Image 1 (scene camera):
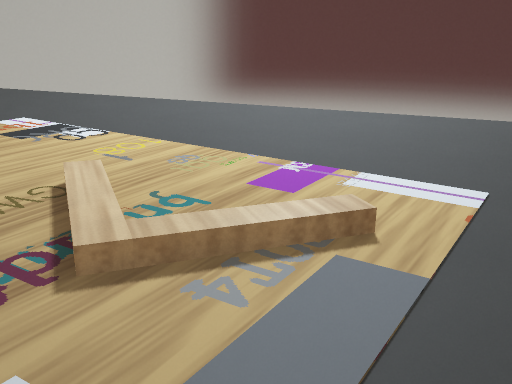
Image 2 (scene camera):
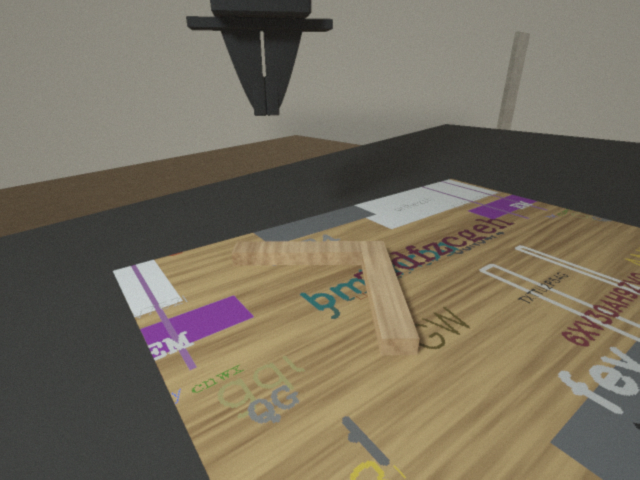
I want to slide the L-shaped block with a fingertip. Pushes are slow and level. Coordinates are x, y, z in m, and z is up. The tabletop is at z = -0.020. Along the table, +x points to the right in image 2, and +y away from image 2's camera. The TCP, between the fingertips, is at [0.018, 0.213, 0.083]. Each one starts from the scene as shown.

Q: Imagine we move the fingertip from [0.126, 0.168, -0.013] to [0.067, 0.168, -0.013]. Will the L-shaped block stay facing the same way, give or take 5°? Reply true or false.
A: true

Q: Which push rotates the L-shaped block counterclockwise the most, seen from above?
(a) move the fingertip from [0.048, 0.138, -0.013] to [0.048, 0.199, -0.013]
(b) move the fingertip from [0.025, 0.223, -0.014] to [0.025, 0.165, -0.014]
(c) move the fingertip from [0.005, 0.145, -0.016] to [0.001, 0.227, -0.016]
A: (b)

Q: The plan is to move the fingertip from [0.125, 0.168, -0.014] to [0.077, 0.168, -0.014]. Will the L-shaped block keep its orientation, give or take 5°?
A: Yes.

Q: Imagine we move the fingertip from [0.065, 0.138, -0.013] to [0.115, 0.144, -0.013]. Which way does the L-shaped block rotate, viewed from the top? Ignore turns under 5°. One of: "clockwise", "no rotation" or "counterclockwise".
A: counterclockwise

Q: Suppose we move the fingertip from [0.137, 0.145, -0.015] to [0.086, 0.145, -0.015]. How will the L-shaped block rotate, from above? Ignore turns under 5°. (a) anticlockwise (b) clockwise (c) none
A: b

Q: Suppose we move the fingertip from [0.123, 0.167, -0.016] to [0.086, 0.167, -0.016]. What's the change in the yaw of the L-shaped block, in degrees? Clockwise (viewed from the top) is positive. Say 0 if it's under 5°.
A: 0

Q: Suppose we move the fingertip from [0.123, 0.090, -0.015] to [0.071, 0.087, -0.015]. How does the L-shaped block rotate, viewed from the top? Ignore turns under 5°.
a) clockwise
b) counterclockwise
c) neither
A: a

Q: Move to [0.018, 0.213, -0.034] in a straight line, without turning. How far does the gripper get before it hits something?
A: About 0.104 m

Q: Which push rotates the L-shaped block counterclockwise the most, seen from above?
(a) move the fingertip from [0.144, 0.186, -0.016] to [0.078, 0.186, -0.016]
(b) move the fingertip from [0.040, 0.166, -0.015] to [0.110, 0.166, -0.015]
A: (a)
